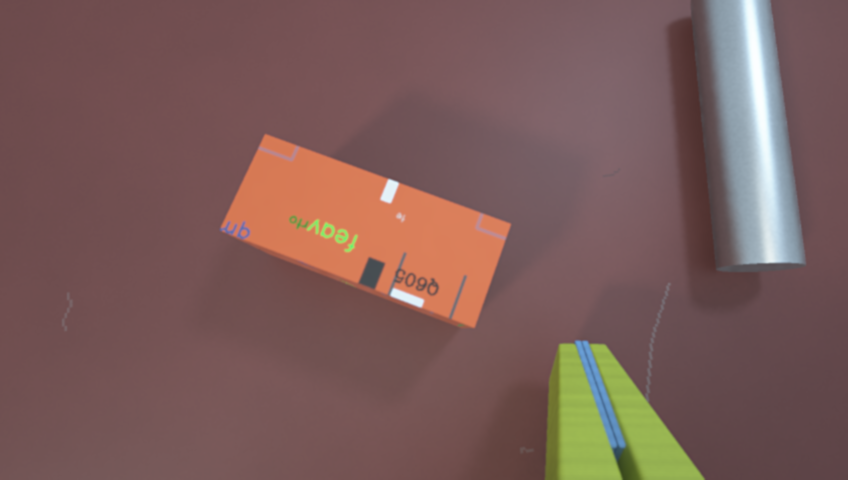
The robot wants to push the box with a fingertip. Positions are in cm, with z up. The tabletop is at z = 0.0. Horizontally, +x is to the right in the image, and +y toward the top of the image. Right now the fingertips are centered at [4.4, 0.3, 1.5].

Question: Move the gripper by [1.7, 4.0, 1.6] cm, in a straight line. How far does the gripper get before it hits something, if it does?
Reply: All the way

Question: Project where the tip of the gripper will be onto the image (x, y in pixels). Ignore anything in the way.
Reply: [657, 191]

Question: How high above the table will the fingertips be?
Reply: 3.1 cm

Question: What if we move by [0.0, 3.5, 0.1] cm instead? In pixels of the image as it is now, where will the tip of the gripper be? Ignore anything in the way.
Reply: [568, 227]
